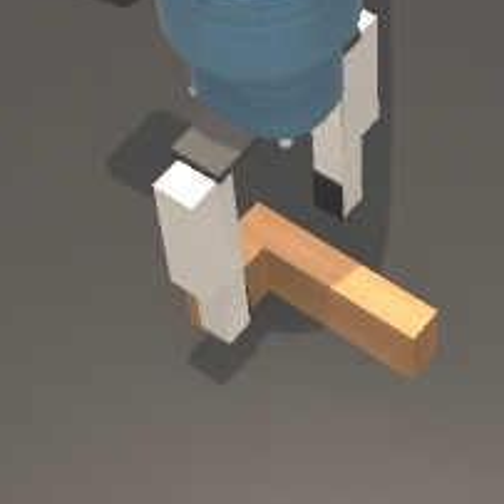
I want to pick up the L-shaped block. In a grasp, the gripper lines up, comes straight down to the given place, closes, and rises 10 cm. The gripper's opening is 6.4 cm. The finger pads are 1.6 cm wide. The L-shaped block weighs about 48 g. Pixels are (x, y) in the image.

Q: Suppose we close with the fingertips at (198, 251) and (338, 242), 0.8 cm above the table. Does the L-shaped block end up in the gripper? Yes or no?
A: No
